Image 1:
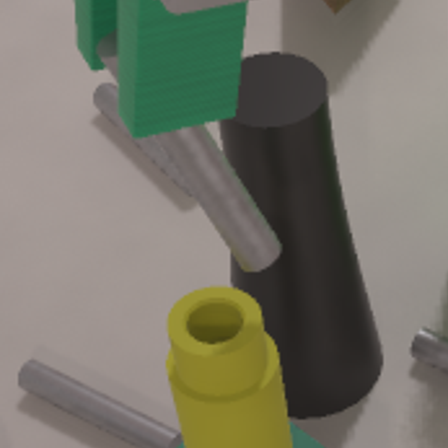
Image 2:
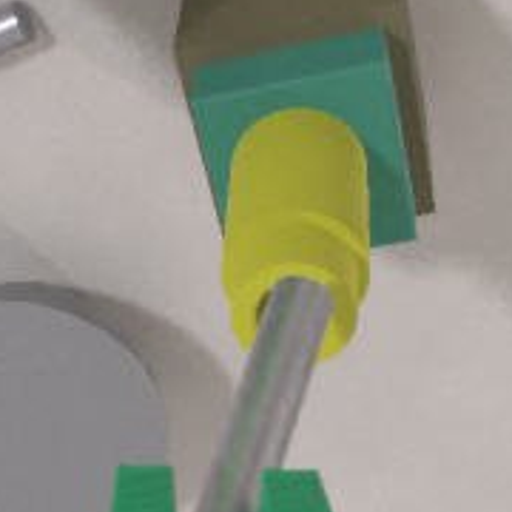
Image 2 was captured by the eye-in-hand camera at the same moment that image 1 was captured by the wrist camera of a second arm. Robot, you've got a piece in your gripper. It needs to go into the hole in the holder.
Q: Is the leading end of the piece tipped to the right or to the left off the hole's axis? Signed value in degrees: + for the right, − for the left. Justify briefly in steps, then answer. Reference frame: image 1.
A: Leading end at (260, 255)
20 mm back along its center line: (208, 175)
If it were straight, that would be at (247, 171)
The difference has a component of 39.1 px to the left
At about 5.53 px/mm, that's 39.1 / 5.53 = 7.1 mm
Its tail end leans asin(7.1 / 20) = 21° that way, so its leading end points to the right
Answer: 21

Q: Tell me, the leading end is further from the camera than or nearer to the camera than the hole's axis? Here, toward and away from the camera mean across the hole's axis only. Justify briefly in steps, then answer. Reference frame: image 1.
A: Image 1: leading end at (260, 255), hole at (214, 320)
Image 2: leading end at (303, 297), hole at (293, 317)
Let g be the gap along the axis, d the offset away from image 1's camera, and s the offset to the right in image 1
s ≈ 11.1 mm
In image 1 it looks 10.5 mm out along the axis: 0.71 g + 0.7 d - 0.02 s = 10.5
In image 2 it looks 1.2 mm across the axis (right is positive): -0.92 d + 0.38 s = 1.2
Solving: g = 11.9 mm, d = 3.3 mm
Answer: Further

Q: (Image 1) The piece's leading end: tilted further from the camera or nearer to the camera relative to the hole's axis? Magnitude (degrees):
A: 6° nearer
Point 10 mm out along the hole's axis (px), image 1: (206, 282)
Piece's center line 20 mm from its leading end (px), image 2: (264, 414)
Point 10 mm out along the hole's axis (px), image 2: (292, 357)
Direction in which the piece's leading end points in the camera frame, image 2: [0.31, -0.81, 0.49]
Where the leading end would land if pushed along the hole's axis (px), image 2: (304, 250)
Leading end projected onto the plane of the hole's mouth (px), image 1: (268, 300)

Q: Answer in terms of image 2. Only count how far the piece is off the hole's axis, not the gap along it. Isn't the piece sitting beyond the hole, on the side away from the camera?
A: No

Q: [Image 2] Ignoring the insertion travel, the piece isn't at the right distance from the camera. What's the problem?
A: It's too close to the camera.
